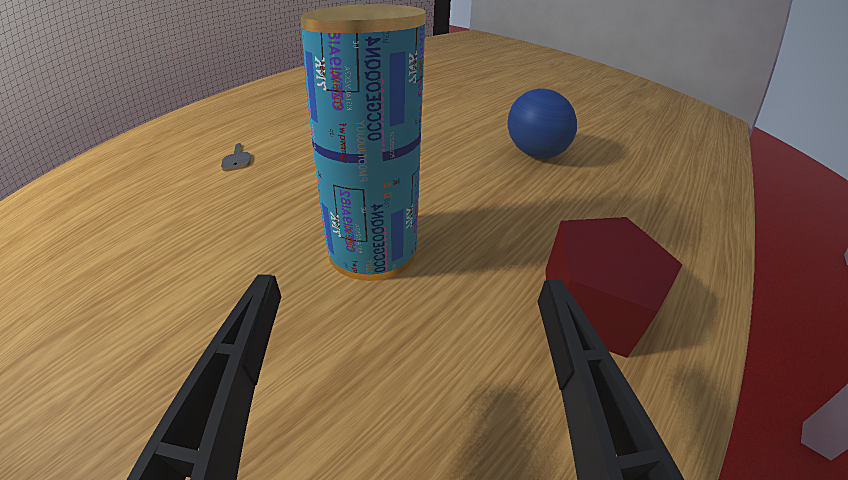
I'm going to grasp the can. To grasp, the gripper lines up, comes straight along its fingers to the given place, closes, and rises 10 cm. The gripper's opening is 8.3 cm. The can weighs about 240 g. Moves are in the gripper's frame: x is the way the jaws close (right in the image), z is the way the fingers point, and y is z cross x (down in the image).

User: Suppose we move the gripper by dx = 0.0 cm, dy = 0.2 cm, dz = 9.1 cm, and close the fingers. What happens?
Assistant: A finger hits the can on the way in.

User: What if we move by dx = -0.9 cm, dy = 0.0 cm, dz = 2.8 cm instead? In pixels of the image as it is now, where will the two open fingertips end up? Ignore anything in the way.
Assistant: (274, 229) and (499, 234)

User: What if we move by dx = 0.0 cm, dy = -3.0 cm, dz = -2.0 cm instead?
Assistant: (231, 258) and (588, 265)

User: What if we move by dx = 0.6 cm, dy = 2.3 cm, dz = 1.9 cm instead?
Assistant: (318, 291) and (532, 294)

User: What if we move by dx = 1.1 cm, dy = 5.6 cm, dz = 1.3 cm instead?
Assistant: (337, 353) and (525, 355)
